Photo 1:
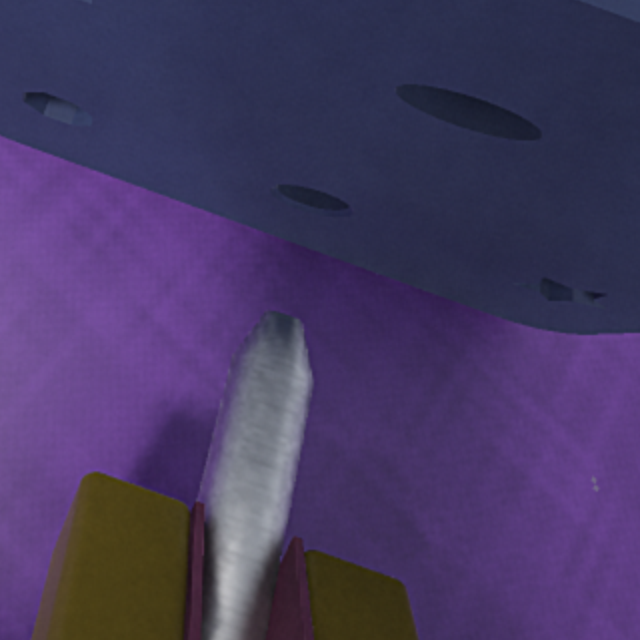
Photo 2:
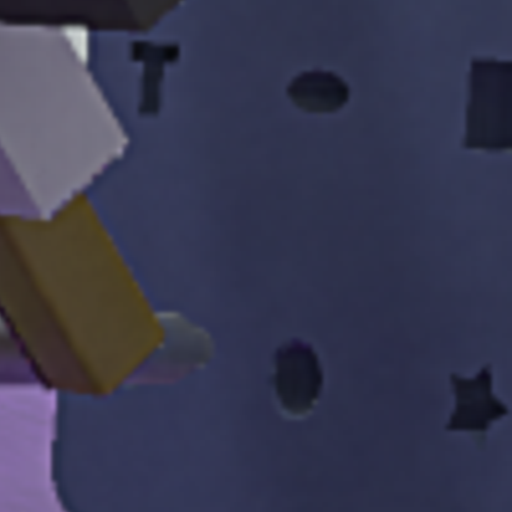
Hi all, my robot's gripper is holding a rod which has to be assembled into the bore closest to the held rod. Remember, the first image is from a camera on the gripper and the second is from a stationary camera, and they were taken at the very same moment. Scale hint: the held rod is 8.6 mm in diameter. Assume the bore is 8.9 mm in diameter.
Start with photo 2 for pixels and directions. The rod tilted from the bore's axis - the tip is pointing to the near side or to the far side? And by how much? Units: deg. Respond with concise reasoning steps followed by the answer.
If it were straight, the rod would be seen about 50° from end-on
It's seen about 50° from end-on
Its rear end leans 50 - 50 = 0°
Final answer: 0 degrees
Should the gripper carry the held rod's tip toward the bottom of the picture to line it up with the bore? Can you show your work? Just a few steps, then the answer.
Tip at (203, 347), bore at (294, 379)
Gap along the axis ≈ 13.9 mm
Pushed straight in, it lands at (289, 347)
Its miss has a component of 32.4 px toward the top of the picture
Scale that way ≈ 7.99 px/mm
Offset = 32.4 / 7.99 = 4.1 mm
Final answer: yes
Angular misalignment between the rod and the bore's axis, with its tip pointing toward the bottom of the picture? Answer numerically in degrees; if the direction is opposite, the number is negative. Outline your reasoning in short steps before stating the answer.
Tip at (203, 347)
20 mm back along its center line: (71, 348)
If it were straight, that would be at (71, 348)
The difference has a component of 0.0 px toward the bottom of the picture
At about 8.45 px/mm, that's 0.0 / 8.45 = 0.0 mm
Its rear end leans asin(0.0 / 20) = 0° that way
Final answer: 0
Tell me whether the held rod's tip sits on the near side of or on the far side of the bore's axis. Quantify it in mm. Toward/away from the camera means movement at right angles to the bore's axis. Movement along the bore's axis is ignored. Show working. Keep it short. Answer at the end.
Photo 2: tip at (203, 347), bore at (294, 379)
Photo 1: tip at (283, 316), bore at (311, 201)
Let g be the gap along the axis, d the offset away from photo 2's camera, and s the offset downward in photo 2
s ≈ -4.0 mm
In photo 2 it looks 11.1 mm out along the axis: 0.75 g + 0.66 d = 11.1
In photo 1 it looks -0.3 mm across the axis (right is positive): -0.98 d - 0.18 s = -0.3
Solving: g = 13.9 mm, d = 1.0 mm
Final answer: far side, 1.0 mm
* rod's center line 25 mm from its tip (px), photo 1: (221, 606)
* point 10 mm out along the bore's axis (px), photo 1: (292, 286)
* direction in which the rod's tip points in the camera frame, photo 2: [0.61, 0.10, 0.78]
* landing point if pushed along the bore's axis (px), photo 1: (310, 191)
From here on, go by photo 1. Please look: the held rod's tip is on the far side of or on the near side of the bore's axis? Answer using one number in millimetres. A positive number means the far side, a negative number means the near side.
-4.2
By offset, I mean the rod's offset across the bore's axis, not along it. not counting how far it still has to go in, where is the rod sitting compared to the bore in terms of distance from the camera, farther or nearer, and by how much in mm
nearer, 4.2 mm
